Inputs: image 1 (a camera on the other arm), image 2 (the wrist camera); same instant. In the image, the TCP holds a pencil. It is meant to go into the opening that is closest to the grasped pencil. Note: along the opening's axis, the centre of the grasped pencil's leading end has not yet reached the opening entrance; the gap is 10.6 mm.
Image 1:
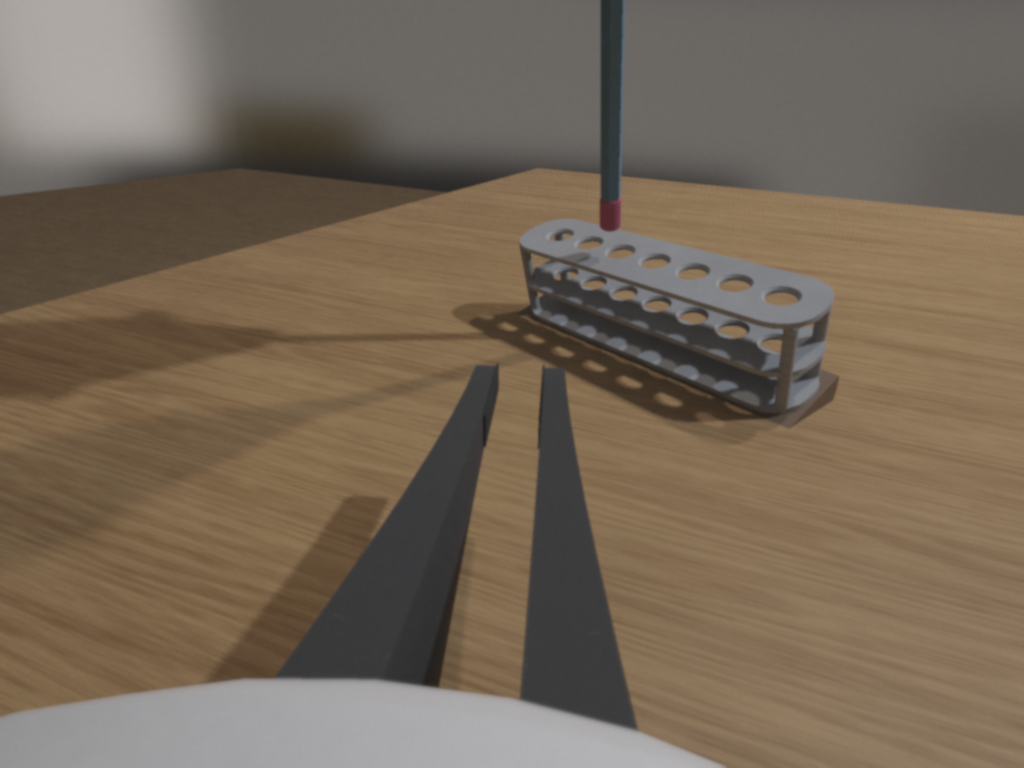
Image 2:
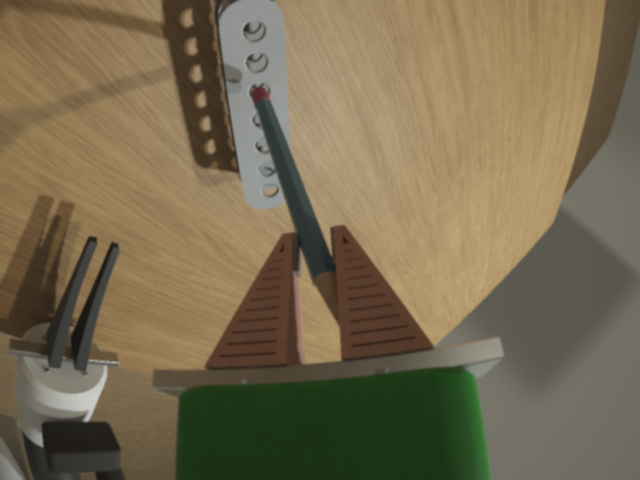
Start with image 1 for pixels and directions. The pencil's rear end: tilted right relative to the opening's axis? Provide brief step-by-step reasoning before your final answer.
Leading end at (610, 228)
50 mm back along its center line: (611, 107)
If it were straight, that would be at (600, 107)
The difference has a component of 11.2 px right
At about 2.64 px/mm, that's 11.2 / 2.64 = 4.2 mm
Its rear end leans asin(4.2 / 50) = 5° that way, so its leading end points left
Final answer: yes
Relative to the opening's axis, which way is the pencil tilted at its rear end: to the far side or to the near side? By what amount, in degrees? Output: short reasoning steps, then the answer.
Leading end at (610, 228)
50 mm back along its center line: (611, 107)
If it were straight, that would be at (600, 107)
The difference has a component of 1.3 px to the near side
At about 0.68 px/mm, that's 1.3 / 0.68 = 1.9 mm
Its rear end leans asin(1.9 / 50) = 2° that way, so its leading end points to the far side
Final answer: near side, 2°
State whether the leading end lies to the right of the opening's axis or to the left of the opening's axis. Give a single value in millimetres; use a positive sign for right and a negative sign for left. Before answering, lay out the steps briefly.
Leading end at (610, 228), opening at (620, 251)
Gap along the axis ≈ 10.6 mm
Pushed straight in, it lands at (611, 250)
Its miss has a component of 8.1 px left
Scale that way ≈ 2.27 px/mm
Offset = 8.1 / 2.27 = 3.6 mm
Final answer: -3.6
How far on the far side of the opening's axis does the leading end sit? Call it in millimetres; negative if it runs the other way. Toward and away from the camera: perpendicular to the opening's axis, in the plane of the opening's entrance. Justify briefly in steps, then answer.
Image 1: leading end at (610, 228), opening at (620, 251)
Image 2: leading end at (259, 93), opening at (258, 92)
Let g be the gap along the axis, d the offset away from image 1's camera, and s the offset to the right in image 1
s ≈ -3.6 mm
In image 1 it looks 10.5 mm out along the axis: 0.9 g + 0.44 d = 10.5
In image 2 it looks 0.0 mm across the axis (right is positive): 0.86 d + 0.51 s = 0.0
Solving: g = 10.6 mm, d = 2.1 mm
Final answer: 2.1
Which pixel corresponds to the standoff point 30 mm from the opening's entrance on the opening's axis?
(615, 185)
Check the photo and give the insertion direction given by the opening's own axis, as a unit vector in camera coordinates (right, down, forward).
[0.18, 0.78, 0.60]
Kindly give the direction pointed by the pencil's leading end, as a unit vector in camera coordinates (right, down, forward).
[0.10, 0.76, 0.64]
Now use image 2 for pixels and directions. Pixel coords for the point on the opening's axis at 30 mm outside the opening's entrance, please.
(265, 113)
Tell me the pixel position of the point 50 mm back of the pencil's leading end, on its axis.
(276, 143)
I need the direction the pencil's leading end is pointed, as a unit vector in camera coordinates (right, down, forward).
[-0.28, -0.76, 0.58]
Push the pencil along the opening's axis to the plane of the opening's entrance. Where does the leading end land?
(256, 86)
